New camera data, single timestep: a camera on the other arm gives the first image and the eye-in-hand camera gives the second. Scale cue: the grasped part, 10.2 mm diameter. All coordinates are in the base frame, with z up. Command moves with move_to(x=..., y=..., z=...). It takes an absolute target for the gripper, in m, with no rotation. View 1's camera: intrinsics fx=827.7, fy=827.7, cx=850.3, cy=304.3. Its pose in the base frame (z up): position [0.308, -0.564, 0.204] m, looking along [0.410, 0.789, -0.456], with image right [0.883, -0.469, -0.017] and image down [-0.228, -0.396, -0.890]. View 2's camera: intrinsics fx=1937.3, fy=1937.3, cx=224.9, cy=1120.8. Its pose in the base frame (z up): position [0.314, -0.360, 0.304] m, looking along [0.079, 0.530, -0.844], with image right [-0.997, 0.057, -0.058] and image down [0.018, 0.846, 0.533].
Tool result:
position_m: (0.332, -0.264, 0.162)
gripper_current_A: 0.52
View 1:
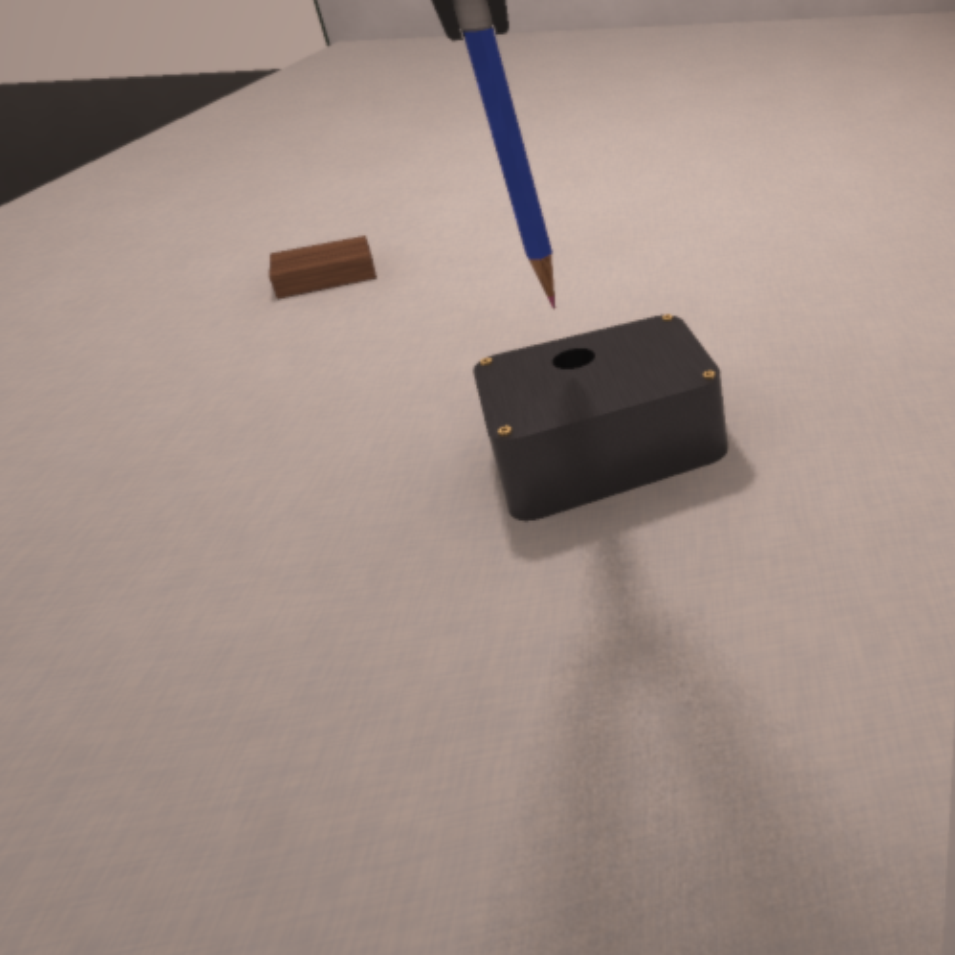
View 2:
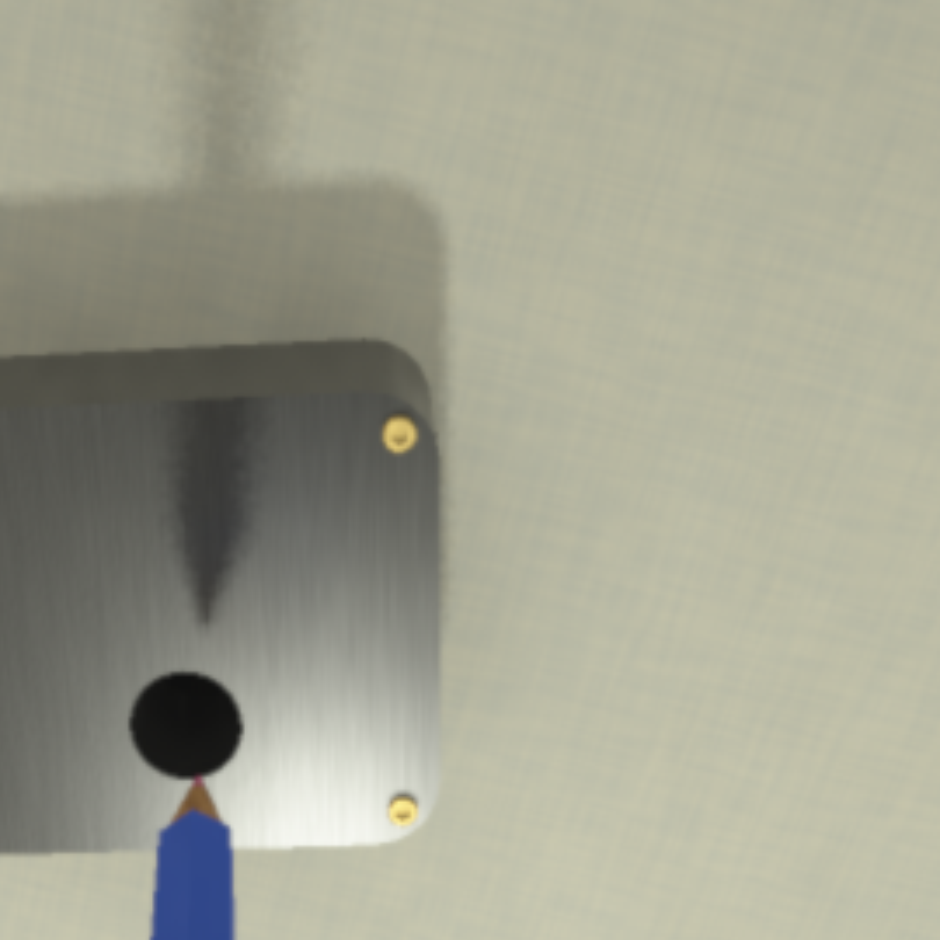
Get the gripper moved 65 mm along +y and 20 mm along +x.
move_to(x=0.352, y=-0.199, z=0.162)

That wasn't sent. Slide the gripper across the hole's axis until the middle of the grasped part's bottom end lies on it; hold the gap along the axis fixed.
move_to(x=0.336, y=-0.262, z=0.162)
